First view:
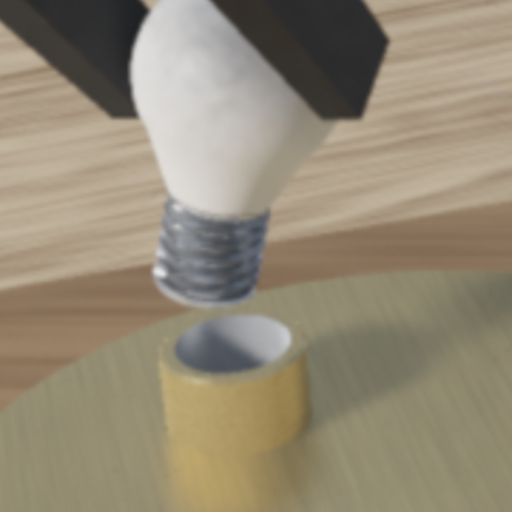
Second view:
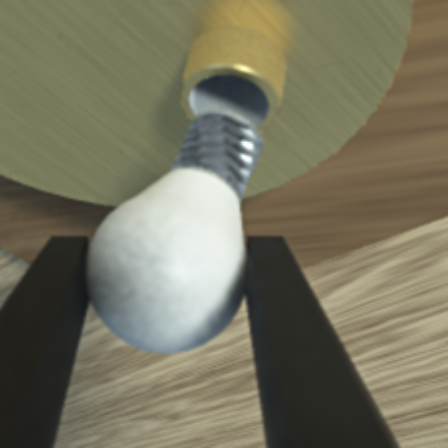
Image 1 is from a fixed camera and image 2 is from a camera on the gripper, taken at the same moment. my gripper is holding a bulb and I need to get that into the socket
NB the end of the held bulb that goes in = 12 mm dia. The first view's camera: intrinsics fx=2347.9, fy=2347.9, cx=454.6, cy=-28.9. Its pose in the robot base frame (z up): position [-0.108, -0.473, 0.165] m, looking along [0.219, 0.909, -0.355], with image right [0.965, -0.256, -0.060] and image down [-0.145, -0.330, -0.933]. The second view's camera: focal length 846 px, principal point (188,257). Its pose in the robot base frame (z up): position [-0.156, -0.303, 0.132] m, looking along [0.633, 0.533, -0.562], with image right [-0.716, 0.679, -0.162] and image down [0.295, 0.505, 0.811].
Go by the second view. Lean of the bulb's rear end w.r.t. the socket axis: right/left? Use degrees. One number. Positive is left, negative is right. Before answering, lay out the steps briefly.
Leading end at (228,132)
30 mm back along its center line: (157,294)
If it were straight, that would be at (199,290)
The difference has a component of 41.2 px left
At about 7.12 px/mm, that's 41.2 / 7.12 = 5.8 mm
Its rear end leans asin(5.8 / 30) = 11° that way, so its leading end points right
So: 11
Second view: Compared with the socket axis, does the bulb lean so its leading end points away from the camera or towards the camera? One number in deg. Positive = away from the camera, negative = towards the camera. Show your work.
If it were straight, the bulb would be seen about 47° from end-on
It's seen about 57° from end-on
Its rear end leans 57 - 47 = 10° away from the camera, so its leading end points towards the camera
So: -10
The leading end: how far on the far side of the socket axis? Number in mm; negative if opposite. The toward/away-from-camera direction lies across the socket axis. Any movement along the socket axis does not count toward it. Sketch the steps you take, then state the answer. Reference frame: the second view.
The second view: leading end at (228,132), socket at (229,104)
The first view: leading end at (204,285), socket at (232,343)
Let g be the gap along the axis, d the offset away from the second view's camera, and s the offset to the right in the second view
s ≈ 0.8 mm
In the second view it looks 4.2 mm out along the axis: 0.71 g + 0.7 d = 4.2
In the first view it looks -2.4 mm across the axis (right is positive): 0.67 d - 0.74 s = -2.4
Solving: g = 8.6 mm, d = -2.7 mm
So: -2.7
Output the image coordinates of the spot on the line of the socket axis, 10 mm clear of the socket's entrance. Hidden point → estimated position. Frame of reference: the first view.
(224,266)
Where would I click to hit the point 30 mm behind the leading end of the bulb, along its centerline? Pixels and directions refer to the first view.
(246,41)
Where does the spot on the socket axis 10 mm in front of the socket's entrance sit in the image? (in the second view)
(220,148)
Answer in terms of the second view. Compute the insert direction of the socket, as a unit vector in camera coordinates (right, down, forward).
[0.16, -0.81, 0.56]
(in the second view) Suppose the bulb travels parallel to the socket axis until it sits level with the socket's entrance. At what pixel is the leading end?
(236,93)
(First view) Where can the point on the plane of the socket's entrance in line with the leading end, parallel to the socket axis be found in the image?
(212,352)
